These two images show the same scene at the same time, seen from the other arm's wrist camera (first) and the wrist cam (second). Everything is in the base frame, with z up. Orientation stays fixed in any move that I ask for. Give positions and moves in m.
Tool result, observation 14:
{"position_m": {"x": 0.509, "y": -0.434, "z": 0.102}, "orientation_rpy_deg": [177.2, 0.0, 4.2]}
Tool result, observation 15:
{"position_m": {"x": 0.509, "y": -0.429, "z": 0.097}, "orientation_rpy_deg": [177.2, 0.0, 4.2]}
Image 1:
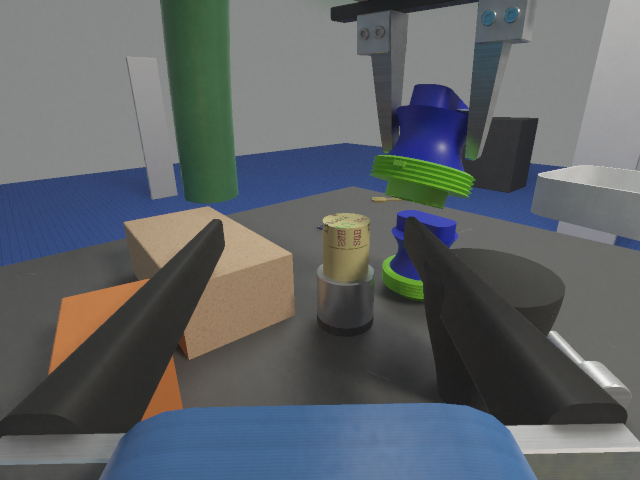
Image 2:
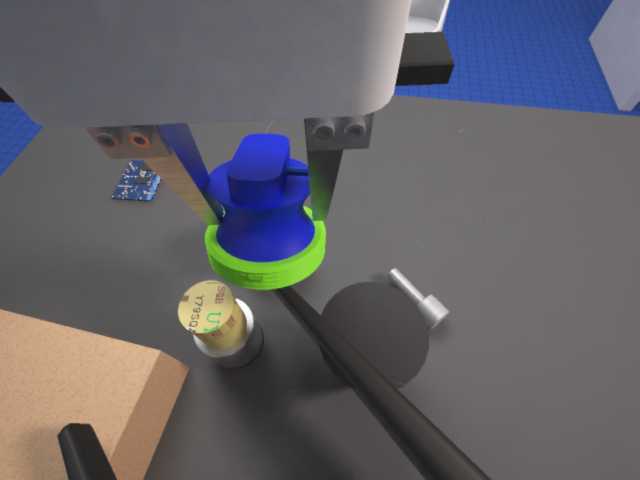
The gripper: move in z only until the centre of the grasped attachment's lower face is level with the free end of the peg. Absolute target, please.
{"x": 0.509, "y": -0.429, "z": 0.086}
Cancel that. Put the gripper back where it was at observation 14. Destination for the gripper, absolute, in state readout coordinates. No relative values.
{"x": 0.509, "y": -0.434, "z": 0.102}
